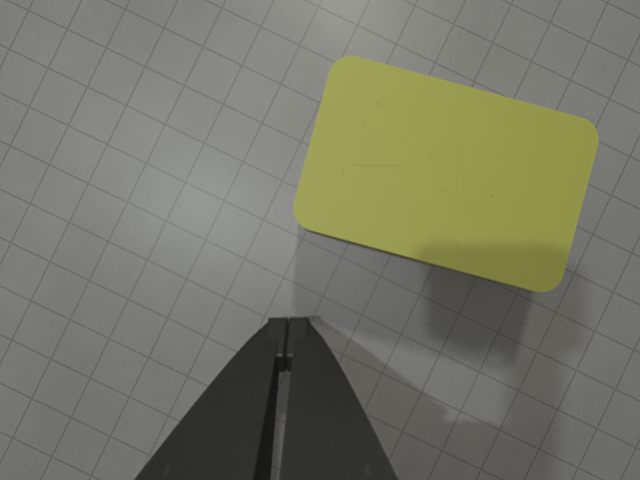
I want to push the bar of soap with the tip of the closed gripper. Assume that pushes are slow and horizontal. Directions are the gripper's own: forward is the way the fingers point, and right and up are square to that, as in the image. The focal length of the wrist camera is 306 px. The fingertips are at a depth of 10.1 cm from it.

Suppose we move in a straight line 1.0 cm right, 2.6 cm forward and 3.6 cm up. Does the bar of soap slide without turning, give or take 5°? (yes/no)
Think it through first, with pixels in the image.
The push goes from (289, 325) to (320, 191).
In the image, it goes mostly up.
The center of mass is at (431, 181). Projected to the push's height, it's at (424, 185).
The push's line passes left of the center of mass.
Pushing up, left of the center of mass, turns it clockwise.
Answer: no

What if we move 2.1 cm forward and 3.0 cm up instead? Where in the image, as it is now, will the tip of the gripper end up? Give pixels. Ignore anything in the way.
(289, 216)
